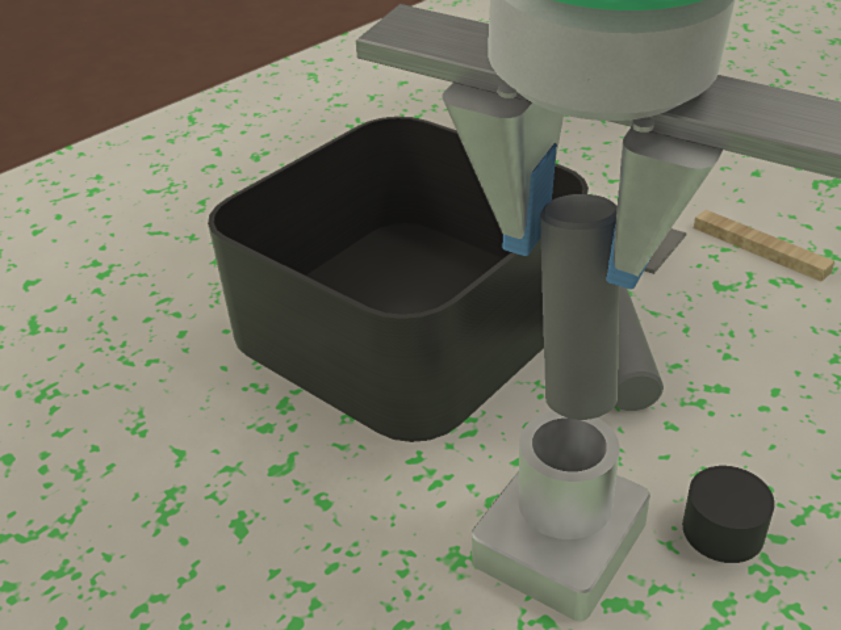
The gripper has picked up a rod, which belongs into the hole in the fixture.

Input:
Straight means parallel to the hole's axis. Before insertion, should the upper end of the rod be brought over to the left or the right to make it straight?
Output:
right
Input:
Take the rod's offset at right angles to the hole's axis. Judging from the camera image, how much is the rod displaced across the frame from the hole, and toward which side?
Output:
3 mm toward the right
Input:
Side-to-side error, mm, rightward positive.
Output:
3 mm
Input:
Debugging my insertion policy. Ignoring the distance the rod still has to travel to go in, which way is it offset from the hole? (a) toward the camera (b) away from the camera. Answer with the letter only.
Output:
a
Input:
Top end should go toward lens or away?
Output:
toward
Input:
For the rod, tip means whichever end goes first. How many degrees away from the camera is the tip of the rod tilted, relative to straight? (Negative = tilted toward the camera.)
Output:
-7°
